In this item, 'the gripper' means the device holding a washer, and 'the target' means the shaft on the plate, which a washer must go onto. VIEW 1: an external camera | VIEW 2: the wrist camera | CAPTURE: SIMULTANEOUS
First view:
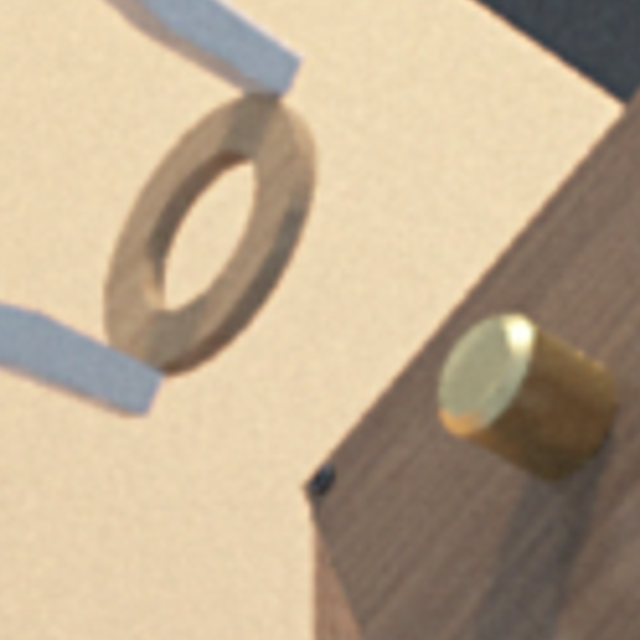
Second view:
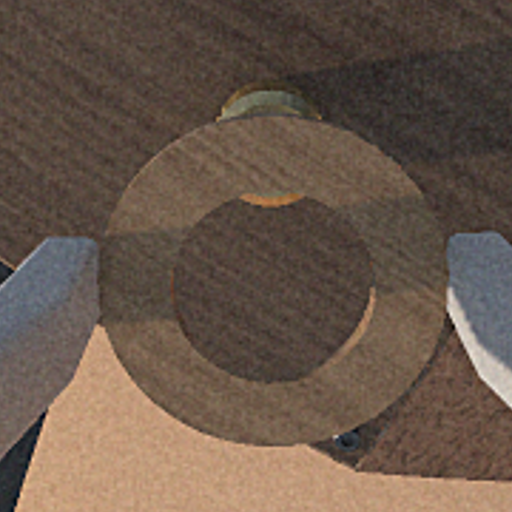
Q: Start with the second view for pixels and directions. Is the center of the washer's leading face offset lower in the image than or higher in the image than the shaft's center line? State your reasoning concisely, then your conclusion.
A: Leading end at (273, 280), shaft at (270, 150)
Gap along the axis ≈ 43.7 mm
Pushed straight on, it lands at (272, 208)
Its miss has a component of 57.2 px toward the bottom of the picture
Scale that way ≈ 5.57 px/mm
Offset = 57.2 / 5.57 = 10.3 mm
Answer: lower
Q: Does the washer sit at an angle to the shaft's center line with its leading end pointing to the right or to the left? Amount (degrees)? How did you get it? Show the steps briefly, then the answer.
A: Leading end at (273, 280)
10 mm back along its center line: (274, 303)
If it were straight, that would be at (273, 303)
The difference has a component of 0.9 px to the right
At about 8.05 px/mm, that's 0.9 / 8.05 = 0.1 mm
Its tail end leans asin(0.1 / 10) = 1° that way, so its leading end points to the left
Answer: left, 1 degree
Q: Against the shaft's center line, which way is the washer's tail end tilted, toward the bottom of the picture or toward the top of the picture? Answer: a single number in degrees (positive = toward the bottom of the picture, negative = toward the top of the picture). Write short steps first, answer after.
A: Leading end at (273, 280)
10 mm back along its center line: (274, 303)
If it were straight, that would be at (273, 303)
The difference has a component of 0.1 px toward the top of the picture
At about 7.49 px/mm, that's 0.1 / 7.49 = 0.0 mm
Its tail end leans asin(0.0 / 10) = 0° that way
Answer: 0
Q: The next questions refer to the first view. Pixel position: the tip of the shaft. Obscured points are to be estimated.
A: (475, 368)
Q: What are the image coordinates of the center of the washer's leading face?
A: (220, 242)
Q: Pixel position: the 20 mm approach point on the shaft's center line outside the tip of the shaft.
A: (377, 312)
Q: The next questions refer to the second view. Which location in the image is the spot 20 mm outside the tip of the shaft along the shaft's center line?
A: (270, 172)
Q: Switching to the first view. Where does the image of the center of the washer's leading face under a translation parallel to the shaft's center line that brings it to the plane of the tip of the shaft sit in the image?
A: (439, 365)
